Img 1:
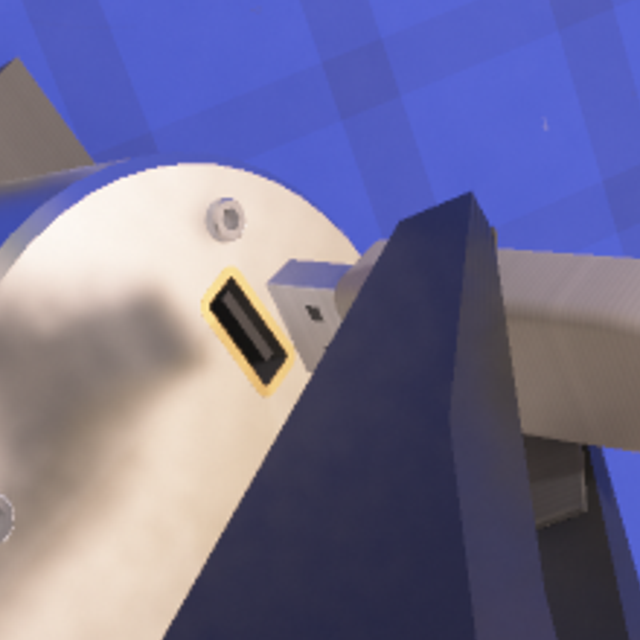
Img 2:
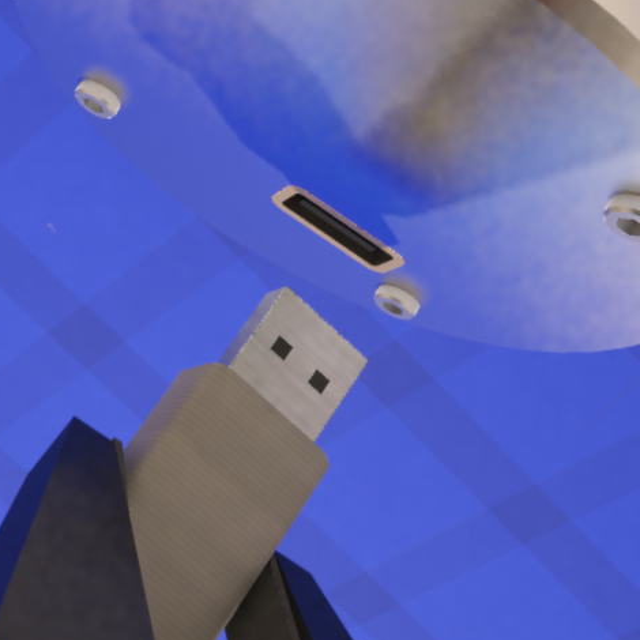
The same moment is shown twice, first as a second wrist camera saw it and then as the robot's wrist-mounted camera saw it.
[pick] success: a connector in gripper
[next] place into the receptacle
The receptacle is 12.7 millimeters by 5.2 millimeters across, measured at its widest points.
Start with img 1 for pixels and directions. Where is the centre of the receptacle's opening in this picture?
(248, 331)

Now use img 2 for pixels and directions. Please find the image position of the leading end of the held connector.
(317, 326)

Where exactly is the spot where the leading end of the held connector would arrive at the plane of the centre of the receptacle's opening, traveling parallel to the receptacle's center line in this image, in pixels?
(364, 242)

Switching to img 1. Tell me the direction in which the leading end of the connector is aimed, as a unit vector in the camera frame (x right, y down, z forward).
[-0.77, 0.03, 0.63]

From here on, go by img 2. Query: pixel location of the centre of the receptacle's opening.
(337, 230)

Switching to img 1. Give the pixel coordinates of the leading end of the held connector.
(297, 315)

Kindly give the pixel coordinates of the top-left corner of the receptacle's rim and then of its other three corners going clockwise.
(231, 274), (289, 355), (266, 388), (206, 306)

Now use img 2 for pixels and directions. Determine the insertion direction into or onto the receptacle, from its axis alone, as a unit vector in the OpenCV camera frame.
[0.50, -0.83, 0.24]

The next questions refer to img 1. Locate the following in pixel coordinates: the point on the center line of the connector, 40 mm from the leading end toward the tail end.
(612, 352)

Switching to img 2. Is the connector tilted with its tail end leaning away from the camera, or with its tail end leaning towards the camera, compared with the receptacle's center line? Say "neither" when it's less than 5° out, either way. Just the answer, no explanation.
Towards

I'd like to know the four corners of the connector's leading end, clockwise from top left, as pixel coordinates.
(266, 292), (287, 284), (370, 360), (346, 365)

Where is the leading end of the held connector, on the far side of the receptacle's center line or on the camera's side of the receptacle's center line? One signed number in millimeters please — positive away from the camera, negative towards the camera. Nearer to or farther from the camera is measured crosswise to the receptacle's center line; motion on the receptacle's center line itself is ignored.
-1

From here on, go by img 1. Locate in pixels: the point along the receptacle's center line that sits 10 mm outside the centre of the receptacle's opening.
(312, 326)

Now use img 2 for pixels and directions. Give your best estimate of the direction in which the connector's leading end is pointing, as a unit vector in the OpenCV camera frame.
[0.57, -0.75, 0.34]

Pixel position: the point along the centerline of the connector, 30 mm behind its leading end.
(157, 558)

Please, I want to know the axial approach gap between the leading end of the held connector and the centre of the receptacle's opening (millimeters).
11 mm

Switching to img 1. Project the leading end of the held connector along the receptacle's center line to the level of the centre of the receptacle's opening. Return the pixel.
(228, 321)

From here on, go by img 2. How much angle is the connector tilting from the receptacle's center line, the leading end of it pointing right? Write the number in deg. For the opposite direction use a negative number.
5

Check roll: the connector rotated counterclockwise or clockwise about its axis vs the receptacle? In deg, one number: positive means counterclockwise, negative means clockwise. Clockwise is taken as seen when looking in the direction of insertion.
-6

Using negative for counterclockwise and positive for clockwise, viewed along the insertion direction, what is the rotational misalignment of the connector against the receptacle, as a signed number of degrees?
+6°
